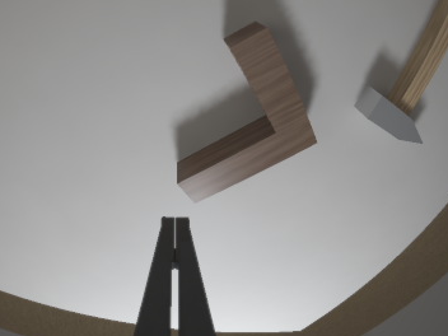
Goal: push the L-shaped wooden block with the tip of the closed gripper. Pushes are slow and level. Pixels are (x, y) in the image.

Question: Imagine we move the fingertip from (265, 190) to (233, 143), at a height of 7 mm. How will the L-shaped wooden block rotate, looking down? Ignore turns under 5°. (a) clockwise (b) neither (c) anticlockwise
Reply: a

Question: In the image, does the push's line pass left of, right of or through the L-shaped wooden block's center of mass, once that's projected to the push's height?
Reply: Left of it

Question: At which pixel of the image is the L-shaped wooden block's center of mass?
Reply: (252, 125)
